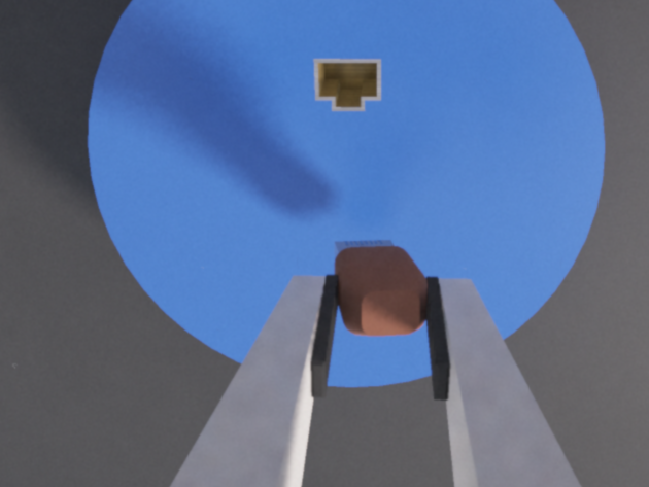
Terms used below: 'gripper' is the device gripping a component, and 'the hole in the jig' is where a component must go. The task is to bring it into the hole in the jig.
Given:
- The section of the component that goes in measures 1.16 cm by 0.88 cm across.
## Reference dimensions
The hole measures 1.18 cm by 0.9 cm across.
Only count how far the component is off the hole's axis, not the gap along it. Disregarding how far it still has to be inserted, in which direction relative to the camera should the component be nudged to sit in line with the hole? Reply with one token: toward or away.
toward
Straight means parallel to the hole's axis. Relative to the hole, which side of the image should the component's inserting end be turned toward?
Right
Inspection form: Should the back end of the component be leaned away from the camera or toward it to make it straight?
The back end should be leaned 13° away from the camera.
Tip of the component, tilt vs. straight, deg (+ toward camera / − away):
-13°
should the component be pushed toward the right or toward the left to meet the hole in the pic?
toward the left
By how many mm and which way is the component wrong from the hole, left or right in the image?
7.0 mm right
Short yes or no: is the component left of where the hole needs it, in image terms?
No
